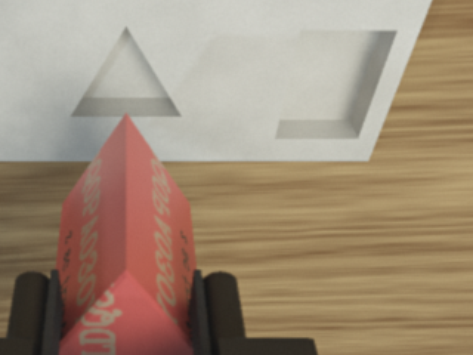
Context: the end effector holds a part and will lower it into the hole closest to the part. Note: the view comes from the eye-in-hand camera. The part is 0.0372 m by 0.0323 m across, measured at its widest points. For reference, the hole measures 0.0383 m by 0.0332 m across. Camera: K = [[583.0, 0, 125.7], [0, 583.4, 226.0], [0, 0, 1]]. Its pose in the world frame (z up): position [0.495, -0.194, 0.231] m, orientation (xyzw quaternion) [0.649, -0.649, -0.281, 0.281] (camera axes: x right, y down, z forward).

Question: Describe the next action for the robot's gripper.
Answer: It's lined up and straight, so push it straight in.
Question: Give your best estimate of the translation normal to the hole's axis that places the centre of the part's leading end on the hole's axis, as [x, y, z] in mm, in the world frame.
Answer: [0.2, 0.0, 0.0]
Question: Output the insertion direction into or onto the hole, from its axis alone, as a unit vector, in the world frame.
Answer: [0.00, 0.00, -1.00]
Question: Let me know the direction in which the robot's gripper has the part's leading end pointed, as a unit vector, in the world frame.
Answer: [-0.01, 0.00, -1.00]
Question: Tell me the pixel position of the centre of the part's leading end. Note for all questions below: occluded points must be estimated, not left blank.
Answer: [126, 174]
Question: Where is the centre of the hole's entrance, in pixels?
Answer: [126, 89]
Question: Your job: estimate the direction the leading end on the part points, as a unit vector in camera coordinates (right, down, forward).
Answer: [0.00, -0.72, 0.69]
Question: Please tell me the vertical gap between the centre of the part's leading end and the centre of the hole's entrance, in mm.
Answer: 42 mm
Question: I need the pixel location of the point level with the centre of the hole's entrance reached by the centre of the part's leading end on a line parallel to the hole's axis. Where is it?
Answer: [126, 89]
